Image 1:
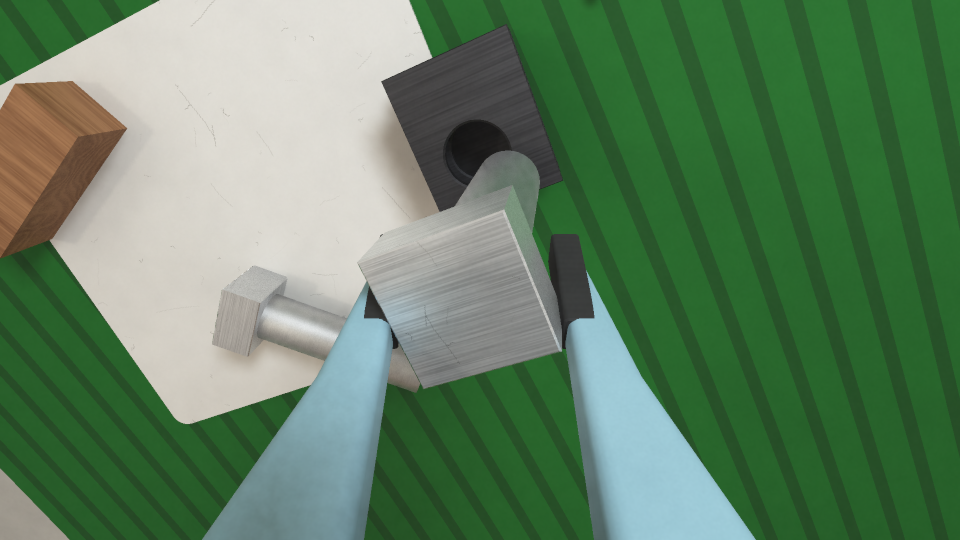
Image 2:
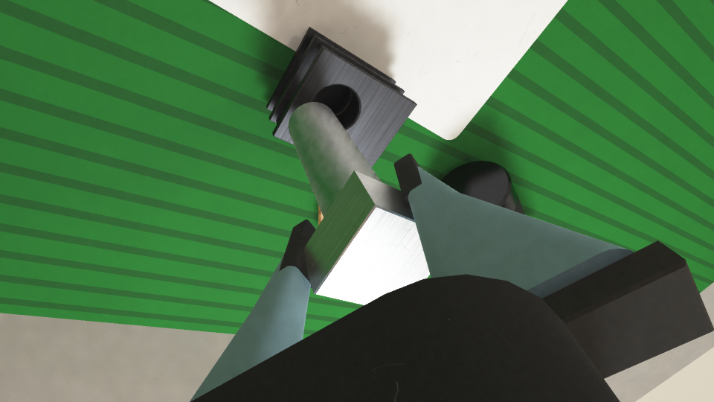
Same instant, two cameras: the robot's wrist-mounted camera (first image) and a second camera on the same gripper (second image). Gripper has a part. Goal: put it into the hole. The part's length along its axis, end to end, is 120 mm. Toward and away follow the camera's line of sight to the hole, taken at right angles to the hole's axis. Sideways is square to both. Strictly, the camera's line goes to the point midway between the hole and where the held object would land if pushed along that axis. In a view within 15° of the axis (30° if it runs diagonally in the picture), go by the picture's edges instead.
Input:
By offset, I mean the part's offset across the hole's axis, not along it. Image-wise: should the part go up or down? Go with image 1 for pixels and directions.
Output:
Up
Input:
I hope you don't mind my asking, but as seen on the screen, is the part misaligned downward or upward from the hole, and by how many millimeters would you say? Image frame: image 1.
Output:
Downward, 9 mm
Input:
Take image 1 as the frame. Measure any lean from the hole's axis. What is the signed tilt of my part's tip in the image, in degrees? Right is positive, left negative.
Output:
4°
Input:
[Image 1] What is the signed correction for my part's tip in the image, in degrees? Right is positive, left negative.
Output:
-4°
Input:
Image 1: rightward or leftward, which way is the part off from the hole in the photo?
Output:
rightward
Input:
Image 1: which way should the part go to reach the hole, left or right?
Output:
left
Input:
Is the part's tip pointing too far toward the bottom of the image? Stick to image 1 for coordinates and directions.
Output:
No
